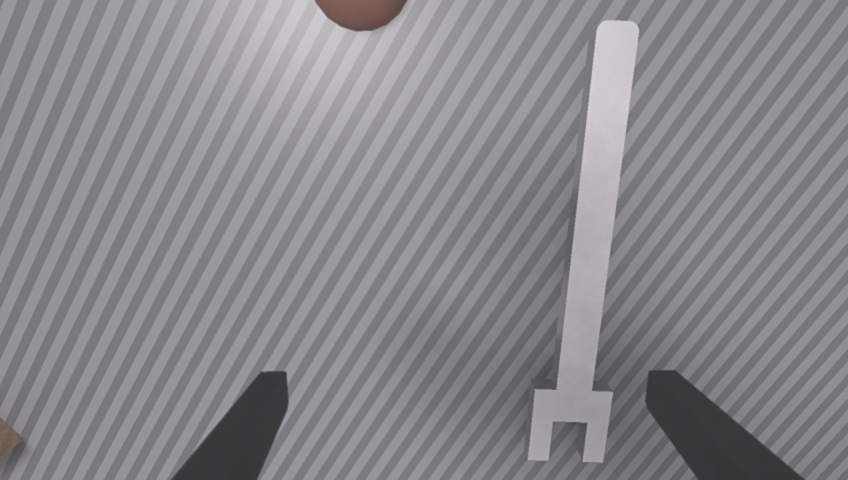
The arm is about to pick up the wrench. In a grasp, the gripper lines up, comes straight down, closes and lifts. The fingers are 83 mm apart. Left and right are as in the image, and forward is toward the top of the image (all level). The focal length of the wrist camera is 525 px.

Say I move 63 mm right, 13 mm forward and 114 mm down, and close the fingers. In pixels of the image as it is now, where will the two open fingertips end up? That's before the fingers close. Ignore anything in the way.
(496, 223) and (687, 222)

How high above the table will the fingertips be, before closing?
6 mm

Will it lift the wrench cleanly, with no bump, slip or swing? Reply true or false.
true

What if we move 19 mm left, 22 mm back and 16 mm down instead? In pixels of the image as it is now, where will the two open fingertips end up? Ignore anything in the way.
(235, 428) and (542, 427)

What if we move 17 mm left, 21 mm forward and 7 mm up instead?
(192, 312) and (589, 311)
